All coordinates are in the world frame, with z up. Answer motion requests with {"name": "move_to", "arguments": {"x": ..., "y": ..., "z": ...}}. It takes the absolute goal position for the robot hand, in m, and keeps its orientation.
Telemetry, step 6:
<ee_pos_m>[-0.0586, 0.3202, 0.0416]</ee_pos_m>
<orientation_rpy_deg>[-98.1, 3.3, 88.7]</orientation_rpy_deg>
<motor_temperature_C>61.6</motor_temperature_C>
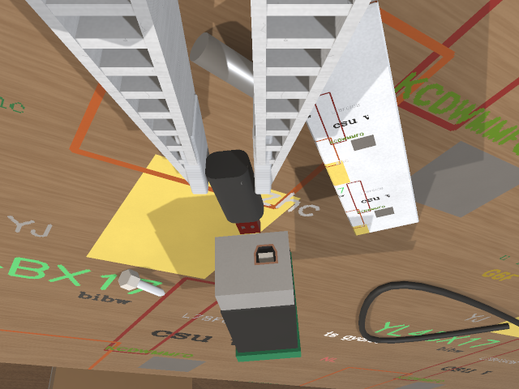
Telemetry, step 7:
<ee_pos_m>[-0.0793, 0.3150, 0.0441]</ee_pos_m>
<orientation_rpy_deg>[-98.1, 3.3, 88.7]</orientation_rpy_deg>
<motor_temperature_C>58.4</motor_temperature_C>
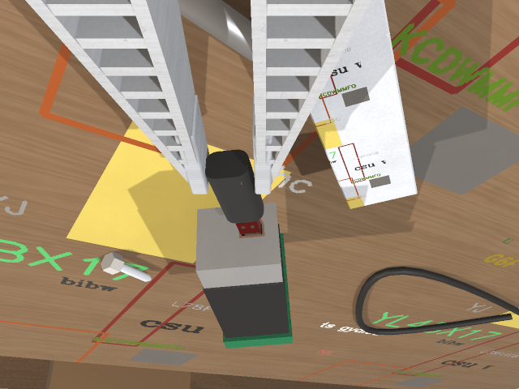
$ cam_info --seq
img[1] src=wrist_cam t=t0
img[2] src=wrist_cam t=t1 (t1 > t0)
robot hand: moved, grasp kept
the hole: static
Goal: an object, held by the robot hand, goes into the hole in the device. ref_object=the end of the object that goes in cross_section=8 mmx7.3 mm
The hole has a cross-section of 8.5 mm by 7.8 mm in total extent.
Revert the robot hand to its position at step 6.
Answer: {"name": "move_to", "arguments": {"x": -0.0586, "y": 0.3202, "z": 0.0416}}
